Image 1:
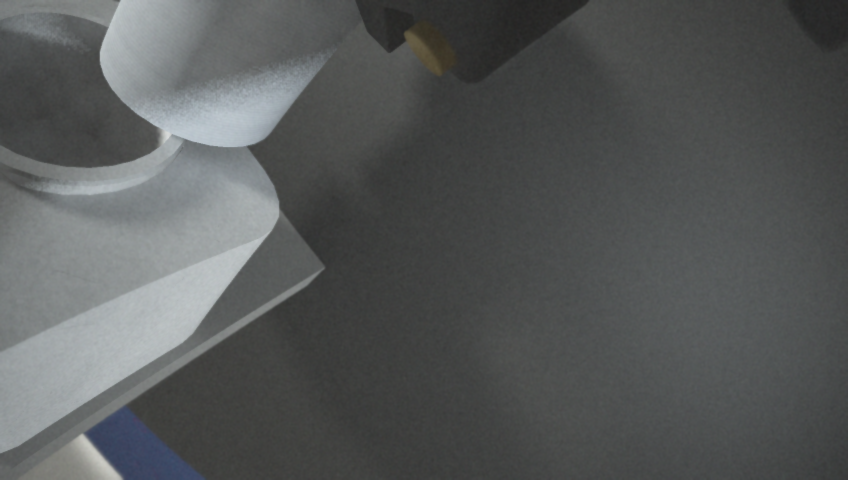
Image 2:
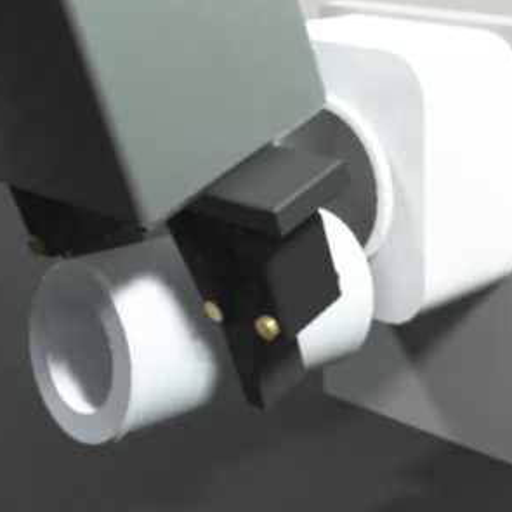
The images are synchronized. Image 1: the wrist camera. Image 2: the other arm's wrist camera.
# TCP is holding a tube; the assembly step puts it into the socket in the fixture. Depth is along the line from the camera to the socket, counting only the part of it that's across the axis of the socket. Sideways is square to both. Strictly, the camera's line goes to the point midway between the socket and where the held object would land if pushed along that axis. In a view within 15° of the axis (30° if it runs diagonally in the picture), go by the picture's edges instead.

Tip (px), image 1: (193, 75)
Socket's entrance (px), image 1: (73, 74)
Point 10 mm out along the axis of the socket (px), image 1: (96, 16)
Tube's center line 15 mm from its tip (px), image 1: (234, 9)
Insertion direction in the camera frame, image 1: [-0.71, 0.59, 0.38]
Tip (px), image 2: (315, 285)
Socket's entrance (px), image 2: (318, 185)
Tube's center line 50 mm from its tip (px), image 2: (143, 335)
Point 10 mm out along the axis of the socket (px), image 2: (288, 194)
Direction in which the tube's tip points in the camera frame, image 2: [0.64, -0.05, 0.77]
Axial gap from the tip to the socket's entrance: 1.1 mm
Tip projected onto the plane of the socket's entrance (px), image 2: (318, 284)
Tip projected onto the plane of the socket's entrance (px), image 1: (190, 80)
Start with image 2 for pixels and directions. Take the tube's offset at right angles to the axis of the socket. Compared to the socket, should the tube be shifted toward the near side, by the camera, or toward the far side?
Toward the near side, 10.2 mm.
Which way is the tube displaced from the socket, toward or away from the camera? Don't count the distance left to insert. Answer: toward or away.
away
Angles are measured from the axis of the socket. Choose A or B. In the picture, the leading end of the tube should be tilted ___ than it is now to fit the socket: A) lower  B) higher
B
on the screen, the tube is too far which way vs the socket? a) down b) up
a
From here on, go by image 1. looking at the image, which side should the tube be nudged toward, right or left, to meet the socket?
left
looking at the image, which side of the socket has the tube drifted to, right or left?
right
